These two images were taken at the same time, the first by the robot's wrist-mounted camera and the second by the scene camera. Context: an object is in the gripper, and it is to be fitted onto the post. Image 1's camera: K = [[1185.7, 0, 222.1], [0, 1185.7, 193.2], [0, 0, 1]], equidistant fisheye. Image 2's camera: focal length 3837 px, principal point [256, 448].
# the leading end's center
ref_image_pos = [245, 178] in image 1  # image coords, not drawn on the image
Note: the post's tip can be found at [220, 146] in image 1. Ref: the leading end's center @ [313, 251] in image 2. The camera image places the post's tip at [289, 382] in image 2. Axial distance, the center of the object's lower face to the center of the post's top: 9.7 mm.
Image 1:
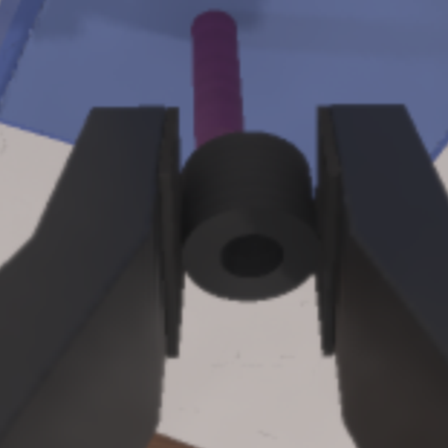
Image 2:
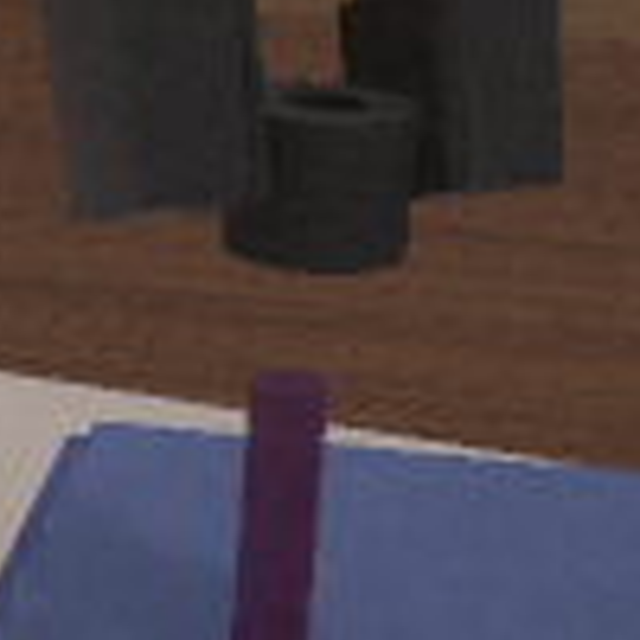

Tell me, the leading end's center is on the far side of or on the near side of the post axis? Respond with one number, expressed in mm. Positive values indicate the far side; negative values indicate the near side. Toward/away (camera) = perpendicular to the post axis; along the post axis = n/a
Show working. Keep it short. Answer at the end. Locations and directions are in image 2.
Image 2: leading end at [313, 251], post at [289, 382]
Image 1: leading end at [245, 178], post at [220, 146]
Let g be the gap along the axis, d the offset away from image 2's camera, and s the offset to the right in image 2
s ≈ 1.1 mm
In image 2 it looks 10.6 mm out along the axis: 0.96 g + 0.28 d = 10.6
In image 1 it looks 3.8 mm out along the axis: 0.67 g - 0.68 d + 0.29 s = 3.8
Solving: g = 9.7 mm, d = 4.5 mm
Answer: 4.5
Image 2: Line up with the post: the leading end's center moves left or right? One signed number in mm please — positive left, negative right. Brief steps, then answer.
Leading end at [313, 251], post at [289, 382]
Gap along the axis ≈ 9.7 mm
Pushed straight on, it lands at [303, 367]
Its miss has a component of 13.2 px right
Scale that way ≈ 12.46 px/mm
Offset = 13.2 / 12.46 = 1.1 mm
Answer: 1.1
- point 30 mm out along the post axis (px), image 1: [230, 338]
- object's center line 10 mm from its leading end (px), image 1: [250, 241]
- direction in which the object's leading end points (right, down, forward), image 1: [-0.04, -0.70, 0.71]
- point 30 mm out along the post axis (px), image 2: [318, 10]
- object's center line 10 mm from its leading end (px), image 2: [322, 129]
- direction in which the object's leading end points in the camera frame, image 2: [-0.07, 0.95, 0.30]
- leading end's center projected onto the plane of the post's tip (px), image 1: [241, 122]
